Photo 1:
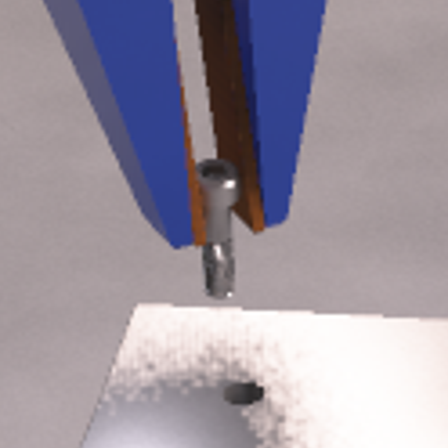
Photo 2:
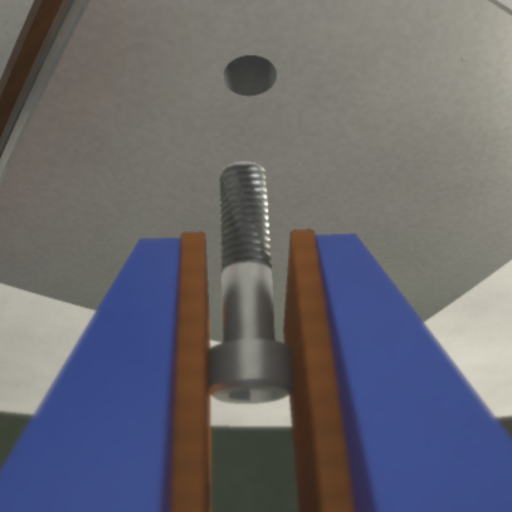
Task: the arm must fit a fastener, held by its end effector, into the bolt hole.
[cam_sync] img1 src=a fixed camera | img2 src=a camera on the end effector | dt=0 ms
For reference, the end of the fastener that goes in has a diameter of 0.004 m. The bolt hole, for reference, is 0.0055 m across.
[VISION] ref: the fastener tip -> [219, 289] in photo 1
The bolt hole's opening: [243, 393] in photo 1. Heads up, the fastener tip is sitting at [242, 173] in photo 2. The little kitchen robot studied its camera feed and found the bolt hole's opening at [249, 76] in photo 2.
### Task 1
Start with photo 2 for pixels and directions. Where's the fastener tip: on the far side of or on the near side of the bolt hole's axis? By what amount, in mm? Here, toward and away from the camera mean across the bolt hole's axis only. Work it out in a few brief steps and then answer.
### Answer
Photo 2: leading end at [242, 173], bolt hole at [249, 76]
Photo 1: leading end at [219, 289], bolt hole at [243, 393]
Let g be the gap along the axis, d the offset away from photo 2's camera, and s the offset to the right in photo 2
s ≈ -1.2 mm
In photo 2 it looks 8.1 mm out along the axis: 0.65 g + 0.76 d + 0.01 s = 8.1
In photo 1 it looks 13.3 mm out along the axis: 0.84 g - 0.51 d + 0.18 s = 13.3
Solving: g = 14.9 mm, d = -2.0 mm
Answer: near side, 2.0 mm

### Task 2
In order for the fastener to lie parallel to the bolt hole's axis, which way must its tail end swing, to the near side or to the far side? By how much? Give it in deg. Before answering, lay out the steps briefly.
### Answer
If it were straight, the fastener would be seen about 49° from end-on
It's seen about 57° from end-on
Its tail end leans 57 - 49 = 8° to the far side, so its leading end points to the near side
Answer: near side, 8°

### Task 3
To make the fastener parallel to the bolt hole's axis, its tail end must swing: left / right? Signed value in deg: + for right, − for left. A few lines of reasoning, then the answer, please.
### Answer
Leading end at [242, 173]
10 mm back along its center line: [246, 282]
If it were straight, that would be at [248, 273]
The difference has a component of 2.0 px left
At about 13.19 px/mm, that's 2.0 / 13.19 = 0.2 mm
Its tail end leans asin(0.2 / 10) = 1° that way, so its leading end points right
Answer: 1
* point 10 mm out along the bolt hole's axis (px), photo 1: [237, 327]
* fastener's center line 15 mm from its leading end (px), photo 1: [215, 197]
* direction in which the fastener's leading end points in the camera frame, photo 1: [-0.08, 0.70, 0.71]
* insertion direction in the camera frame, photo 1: [-0.02, 0.80, 0.61]
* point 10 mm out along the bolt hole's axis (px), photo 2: [255, 147]
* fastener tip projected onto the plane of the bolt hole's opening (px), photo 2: [236, 61]
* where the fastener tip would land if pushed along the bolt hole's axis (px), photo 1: [228, 388]

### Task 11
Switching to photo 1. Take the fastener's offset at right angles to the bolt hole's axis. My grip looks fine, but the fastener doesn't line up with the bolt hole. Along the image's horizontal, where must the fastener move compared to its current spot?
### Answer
To the right of it.

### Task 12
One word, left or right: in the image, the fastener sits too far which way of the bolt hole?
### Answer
left
